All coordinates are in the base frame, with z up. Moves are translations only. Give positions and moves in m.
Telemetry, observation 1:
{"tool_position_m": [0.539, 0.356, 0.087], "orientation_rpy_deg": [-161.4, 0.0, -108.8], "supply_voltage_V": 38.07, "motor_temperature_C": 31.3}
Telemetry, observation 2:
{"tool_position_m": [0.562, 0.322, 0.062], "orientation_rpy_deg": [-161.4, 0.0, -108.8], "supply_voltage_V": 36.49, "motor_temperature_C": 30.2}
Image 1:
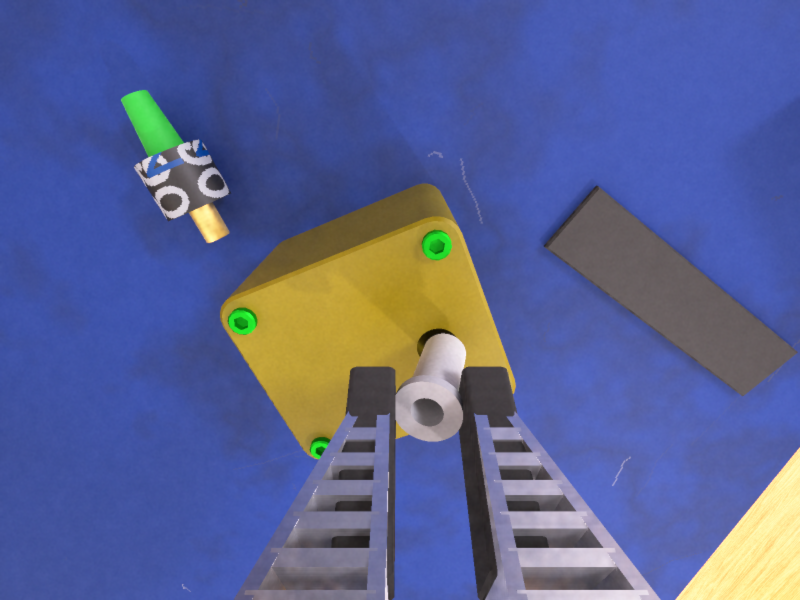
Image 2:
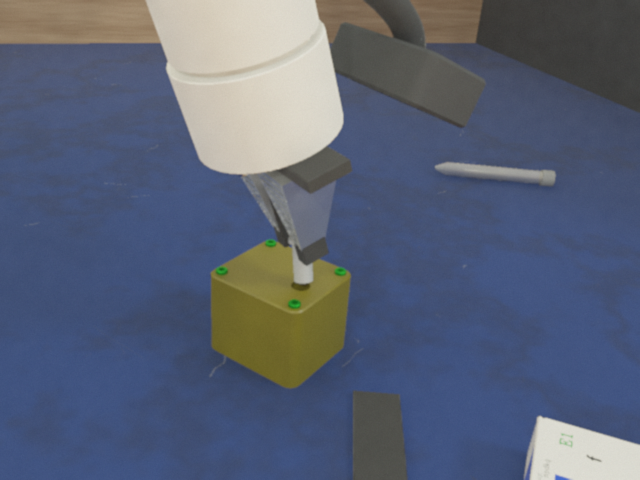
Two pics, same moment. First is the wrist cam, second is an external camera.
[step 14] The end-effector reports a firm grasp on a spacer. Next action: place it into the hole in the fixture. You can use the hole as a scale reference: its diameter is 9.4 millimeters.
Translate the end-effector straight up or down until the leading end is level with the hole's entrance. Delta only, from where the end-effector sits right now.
[0.000, 0.000, -0.003]
